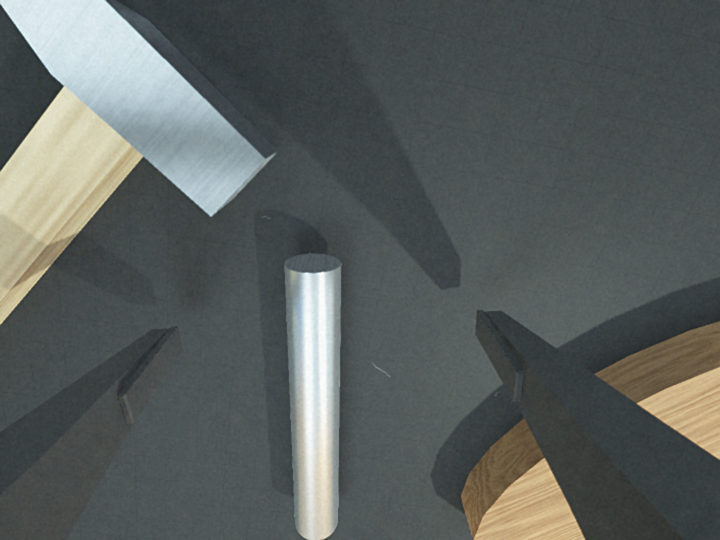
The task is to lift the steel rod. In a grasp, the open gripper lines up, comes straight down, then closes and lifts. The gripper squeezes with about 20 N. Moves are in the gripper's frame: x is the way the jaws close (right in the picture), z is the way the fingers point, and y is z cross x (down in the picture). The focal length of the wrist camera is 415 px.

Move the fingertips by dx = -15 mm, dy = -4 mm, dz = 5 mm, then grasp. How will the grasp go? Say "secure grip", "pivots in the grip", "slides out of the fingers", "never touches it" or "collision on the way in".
secure grip

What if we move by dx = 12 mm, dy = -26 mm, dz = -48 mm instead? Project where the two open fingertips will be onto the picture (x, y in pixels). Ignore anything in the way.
(130, 343) and (604, 318)

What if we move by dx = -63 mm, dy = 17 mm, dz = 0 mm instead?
(12, 387) and (298, 371)

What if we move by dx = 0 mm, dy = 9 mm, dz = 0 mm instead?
(186, 359) and (474, 344)

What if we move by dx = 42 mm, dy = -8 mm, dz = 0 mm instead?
(301, 309) and (599, 293)

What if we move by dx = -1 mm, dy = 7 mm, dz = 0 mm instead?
(180, 355) and (470, 339)

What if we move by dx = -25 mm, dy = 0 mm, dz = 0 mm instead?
(106, 341) and (402, 325)

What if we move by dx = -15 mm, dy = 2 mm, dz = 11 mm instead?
(152, 329) and (426, 314)
